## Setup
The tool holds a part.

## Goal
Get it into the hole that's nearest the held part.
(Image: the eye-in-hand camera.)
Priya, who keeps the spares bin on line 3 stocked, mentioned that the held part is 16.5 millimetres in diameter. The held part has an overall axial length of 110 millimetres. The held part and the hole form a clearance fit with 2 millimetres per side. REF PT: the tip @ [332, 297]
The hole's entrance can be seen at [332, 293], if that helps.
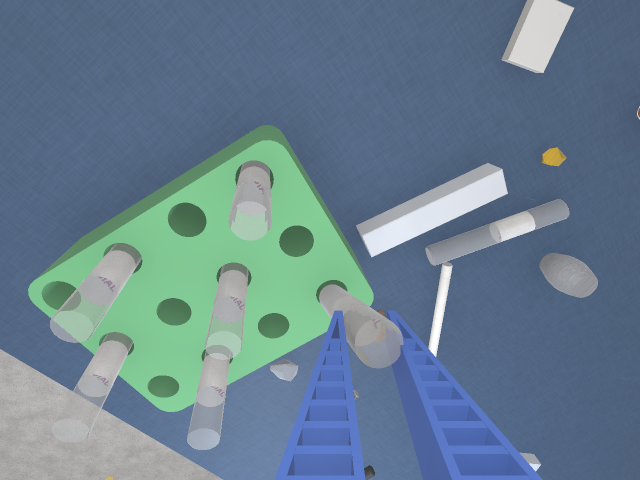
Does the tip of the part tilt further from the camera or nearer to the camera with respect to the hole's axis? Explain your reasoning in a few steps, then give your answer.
Tip at [332, 297]
50 mm back along its center line: [346, 311]
If it were straight, that would be at [348, 352]
The difference has a component of 33.3 px nearer to the camera
At about 1.57 px/mm, that's 33.3 / 1.57 = 21.2 mm
Its tail end leans asin(21.2 / 50) = 25° that way, so its tip points further from the camera
Final answer: Further

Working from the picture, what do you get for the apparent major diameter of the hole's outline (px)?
32

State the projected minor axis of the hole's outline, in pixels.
26

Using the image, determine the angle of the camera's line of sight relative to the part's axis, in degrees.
11

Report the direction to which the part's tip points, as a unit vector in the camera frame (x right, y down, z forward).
[-0.10, 0.02, 0.99]

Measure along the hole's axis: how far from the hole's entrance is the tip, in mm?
4.2 mm

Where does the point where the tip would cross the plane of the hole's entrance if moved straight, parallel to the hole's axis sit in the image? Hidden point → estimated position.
[331, 293]
